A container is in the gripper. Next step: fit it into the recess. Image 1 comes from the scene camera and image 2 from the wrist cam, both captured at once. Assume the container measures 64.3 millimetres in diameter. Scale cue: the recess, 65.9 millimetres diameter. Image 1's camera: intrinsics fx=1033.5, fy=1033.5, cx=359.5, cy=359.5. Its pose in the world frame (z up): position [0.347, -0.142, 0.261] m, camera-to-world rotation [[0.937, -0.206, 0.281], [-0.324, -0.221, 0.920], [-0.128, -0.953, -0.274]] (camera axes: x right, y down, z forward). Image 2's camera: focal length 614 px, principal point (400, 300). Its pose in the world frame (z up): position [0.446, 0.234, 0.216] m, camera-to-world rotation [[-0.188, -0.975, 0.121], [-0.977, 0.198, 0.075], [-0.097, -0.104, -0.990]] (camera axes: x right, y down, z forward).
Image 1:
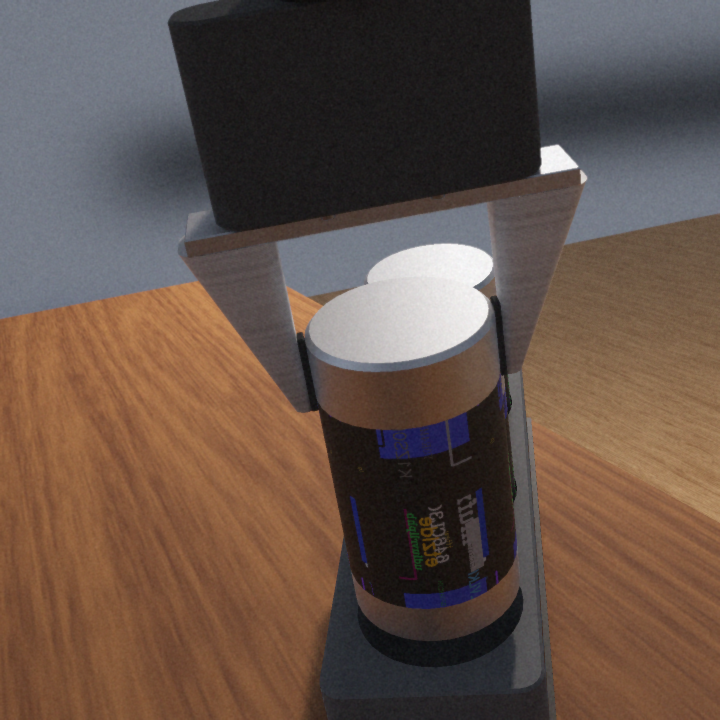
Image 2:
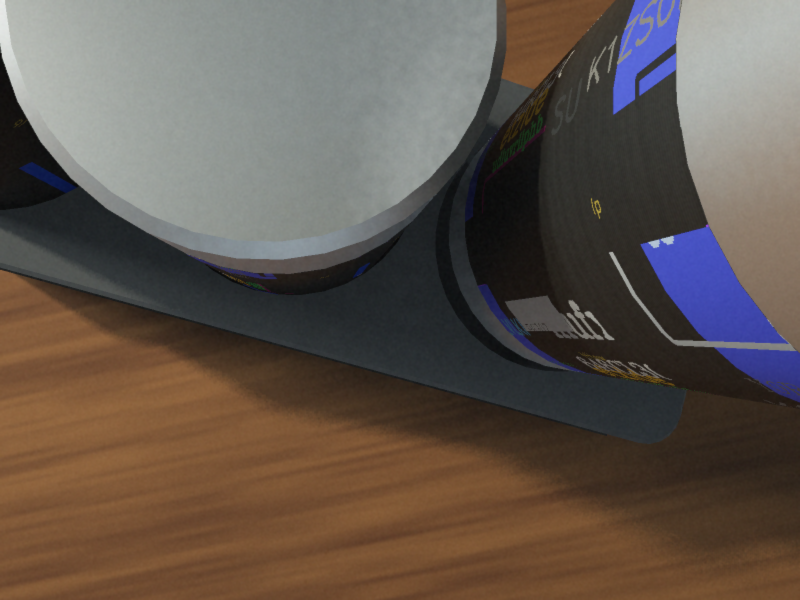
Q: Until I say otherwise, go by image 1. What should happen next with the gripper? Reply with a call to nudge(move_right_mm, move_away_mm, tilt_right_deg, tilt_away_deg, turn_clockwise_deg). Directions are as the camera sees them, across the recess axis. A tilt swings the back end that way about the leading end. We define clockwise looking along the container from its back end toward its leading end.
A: nudge(-0.4, 0.0, 0, 0, 0)

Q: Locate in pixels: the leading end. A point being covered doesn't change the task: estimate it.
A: (437, 583)

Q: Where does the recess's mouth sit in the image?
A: (439, 604)

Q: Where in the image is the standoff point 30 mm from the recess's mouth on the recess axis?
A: (430, 545)

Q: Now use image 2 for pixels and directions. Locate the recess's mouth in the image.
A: (557, 246)

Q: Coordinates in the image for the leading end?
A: (574, 239)

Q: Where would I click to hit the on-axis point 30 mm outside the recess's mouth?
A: (611, 228)

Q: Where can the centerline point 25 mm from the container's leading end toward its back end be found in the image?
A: (624, 221)

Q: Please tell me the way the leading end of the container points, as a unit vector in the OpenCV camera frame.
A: [-0.13, 0.05, 0.99]

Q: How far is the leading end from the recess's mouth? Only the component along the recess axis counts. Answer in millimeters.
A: 10.5 mm

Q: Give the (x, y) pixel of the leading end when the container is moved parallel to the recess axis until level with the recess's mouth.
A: (558, 244)

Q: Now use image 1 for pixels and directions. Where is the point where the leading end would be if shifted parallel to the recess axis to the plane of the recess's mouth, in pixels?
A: (440, 604)
